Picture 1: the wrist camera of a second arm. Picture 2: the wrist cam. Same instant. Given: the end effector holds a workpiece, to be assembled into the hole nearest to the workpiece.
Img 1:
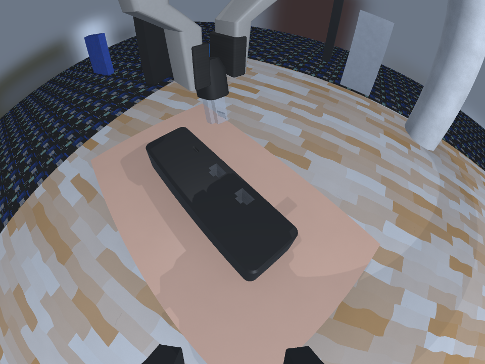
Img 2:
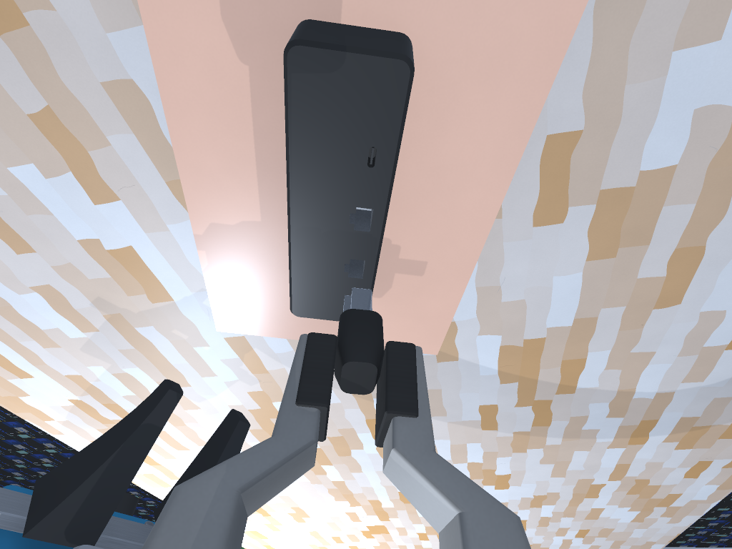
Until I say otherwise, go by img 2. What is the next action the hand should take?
Swing the workpiece's tail end 14° away from the camera, pivoting on its tip. Shift the workpiece 1.3 mm left and 1.3 mm toward the camera. Then guide it straight in.
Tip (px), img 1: (217, 120)
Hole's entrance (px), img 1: (217, 170)
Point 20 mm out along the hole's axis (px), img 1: (215, 150)
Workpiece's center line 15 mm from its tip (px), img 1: (212, 95)
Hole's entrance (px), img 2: (363, 220)
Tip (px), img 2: (360, 302)
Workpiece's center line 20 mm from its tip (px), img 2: (359, 340)
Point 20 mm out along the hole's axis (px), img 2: (360, 252)
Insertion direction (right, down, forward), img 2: [0.05, -0.71, 0.70]
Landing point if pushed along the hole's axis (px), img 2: (366, 222)
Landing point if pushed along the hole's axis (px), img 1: (220, 170)
